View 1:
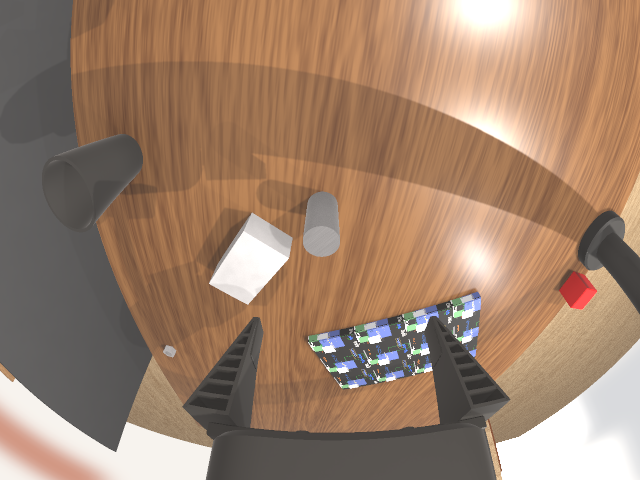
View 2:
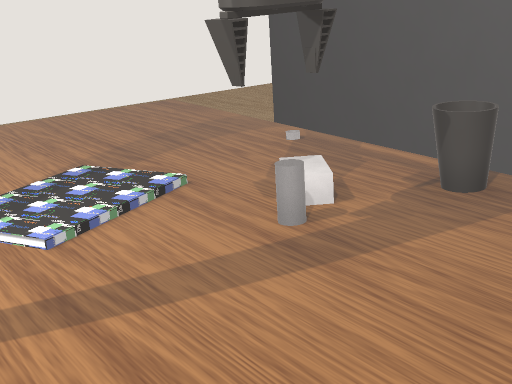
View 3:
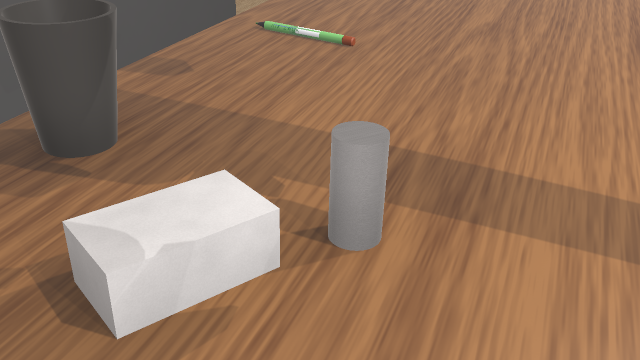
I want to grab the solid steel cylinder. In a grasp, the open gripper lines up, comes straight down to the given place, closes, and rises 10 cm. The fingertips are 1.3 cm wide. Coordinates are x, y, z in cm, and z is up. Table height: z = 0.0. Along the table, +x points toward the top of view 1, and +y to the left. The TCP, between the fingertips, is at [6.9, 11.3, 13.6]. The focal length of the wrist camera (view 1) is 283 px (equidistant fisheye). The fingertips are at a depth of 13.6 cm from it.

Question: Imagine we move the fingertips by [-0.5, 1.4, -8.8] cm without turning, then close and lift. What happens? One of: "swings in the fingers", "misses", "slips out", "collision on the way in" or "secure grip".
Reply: secure grip

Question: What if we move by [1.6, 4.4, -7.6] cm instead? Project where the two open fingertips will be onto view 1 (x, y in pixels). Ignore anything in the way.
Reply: [218, 221] and [339, 221]

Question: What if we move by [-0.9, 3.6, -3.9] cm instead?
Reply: [220, 283] and [352, 286]

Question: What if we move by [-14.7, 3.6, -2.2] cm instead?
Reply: [252, 396] and [341, 400]

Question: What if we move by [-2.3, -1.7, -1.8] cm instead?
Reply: [299, 326] and [435, 323]

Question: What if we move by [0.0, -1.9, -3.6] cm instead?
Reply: [303, 278] and [440, 277]

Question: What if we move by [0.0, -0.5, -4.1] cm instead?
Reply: [281, 272] and [418, 272]

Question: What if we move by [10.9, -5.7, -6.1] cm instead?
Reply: [376, 78] and [515, 100]
